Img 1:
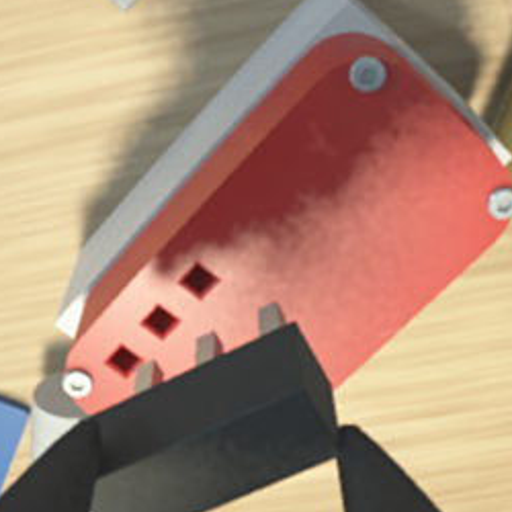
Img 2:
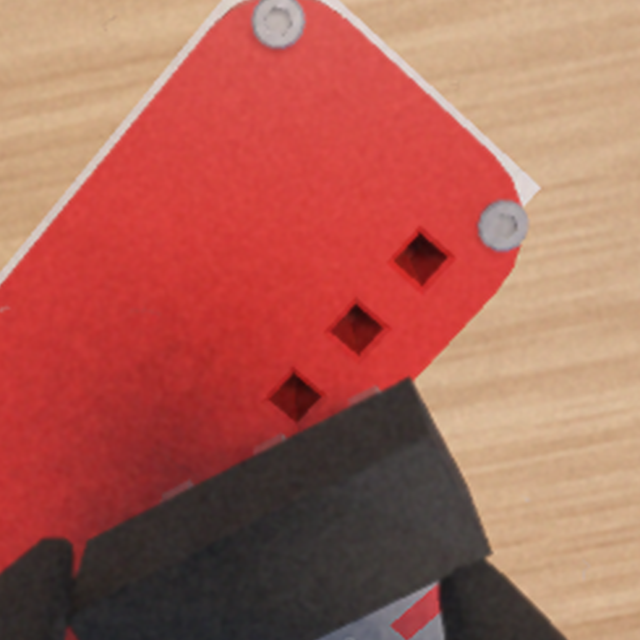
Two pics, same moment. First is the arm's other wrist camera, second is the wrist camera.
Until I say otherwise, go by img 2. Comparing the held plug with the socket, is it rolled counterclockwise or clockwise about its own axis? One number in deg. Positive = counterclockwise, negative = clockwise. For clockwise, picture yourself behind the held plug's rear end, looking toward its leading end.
-21
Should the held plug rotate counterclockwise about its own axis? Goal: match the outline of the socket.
yes
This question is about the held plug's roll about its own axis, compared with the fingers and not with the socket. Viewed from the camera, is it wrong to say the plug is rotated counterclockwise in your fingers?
No
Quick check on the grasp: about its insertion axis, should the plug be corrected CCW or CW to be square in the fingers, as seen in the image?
CW
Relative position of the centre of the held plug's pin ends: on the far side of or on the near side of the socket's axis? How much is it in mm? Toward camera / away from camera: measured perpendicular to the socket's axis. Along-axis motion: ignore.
7.3 mm to the far side
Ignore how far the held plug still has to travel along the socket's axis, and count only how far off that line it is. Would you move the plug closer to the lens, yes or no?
Yes
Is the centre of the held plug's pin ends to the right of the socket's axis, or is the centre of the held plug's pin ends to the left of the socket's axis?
left
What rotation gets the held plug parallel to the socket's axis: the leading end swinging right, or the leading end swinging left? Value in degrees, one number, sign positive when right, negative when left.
0
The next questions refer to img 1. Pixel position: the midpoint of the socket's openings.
[160, 322]
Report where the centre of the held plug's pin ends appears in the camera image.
[210, 341]
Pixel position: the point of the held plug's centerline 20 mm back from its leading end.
[207, 406]
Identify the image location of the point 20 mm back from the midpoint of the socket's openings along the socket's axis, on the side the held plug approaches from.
[153, 375]
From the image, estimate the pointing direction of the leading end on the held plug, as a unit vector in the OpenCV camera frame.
[-0.02, -0.54, 0.84]
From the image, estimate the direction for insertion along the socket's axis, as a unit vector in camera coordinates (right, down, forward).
[-0.02, -0.54, 0.84]
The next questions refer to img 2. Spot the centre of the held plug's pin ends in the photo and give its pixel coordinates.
[275, 453]
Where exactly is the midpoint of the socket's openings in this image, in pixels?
[357, 331]
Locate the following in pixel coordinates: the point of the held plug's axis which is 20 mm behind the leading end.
[276, 517]
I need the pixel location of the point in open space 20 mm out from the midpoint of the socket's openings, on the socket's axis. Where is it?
[367, 374]
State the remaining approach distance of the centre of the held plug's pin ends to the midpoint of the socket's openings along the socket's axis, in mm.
22.7 mm
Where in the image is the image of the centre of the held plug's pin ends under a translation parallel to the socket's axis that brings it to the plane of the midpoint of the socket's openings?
[274, 395]
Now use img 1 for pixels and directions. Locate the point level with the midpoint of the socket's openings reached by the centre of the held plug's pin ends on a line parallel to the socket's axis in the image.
[212, 283]
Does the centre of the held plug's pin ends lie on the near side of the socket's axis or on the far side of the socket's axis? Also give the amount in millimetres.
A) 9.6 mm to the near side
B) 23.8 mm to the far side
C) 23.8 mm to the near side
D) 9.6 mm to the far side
A
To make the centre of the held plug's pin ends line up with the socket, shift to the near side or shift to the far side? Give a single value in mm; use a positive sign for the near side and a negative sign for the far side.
-9.6
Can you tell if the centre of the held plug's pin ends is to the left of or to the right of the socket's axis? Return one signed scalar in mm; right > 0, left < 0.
9.5
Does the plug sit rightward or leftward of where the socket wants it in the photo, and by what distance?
Rightward, 9.5 mm
